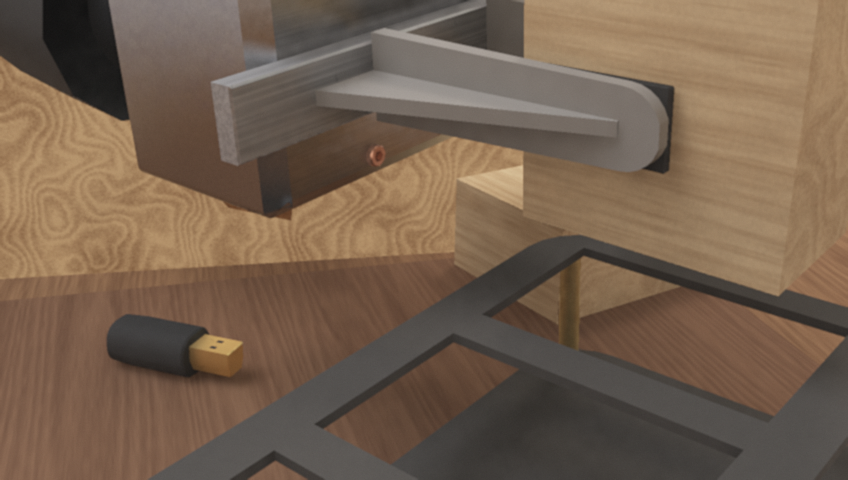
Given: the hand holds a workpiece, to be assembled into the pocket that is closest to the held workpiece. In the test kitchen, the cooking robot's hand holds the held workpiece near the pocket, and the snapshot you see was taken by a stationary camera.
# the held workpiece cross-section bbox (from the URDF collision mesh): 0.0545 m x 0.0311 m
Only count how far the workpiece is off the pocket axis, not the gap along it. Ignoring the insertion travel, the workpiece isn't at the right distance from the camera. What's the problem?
It's too far from the camera.
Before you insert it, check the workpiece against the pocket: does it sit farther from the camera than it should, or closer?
Farther
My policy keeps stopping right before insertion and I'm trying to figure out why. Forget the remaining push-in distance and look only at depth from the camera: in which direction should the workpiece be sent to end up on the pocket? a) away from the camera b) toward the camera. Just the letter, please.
b
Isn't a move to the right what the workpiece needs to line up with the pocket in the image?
No
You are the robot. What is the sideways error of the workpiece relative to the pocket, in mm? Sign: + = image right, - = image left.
+2.1 mm
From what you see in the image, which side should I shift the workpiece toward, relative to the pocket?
The left
